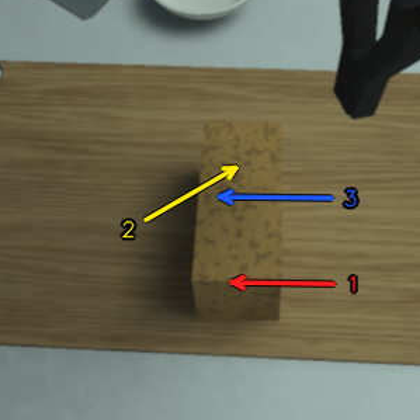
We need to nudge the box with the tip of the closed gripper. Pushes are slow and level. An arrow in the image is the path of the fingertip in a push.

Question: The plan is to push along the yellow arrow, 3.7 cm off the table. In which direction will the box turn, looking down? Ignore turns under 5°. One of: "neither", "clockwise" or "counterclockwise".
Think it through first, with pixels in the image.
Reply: The push goes from [145, 219] to [236, 167].
In the image, it goes mostly right.
The center of mass is at [240, 218]. Projected to the push's height, it's at [240, 201].
The push's line passes above the center of mass.
Pushing right, above the center of mass, turns it clockwise.
Answer: clockwise
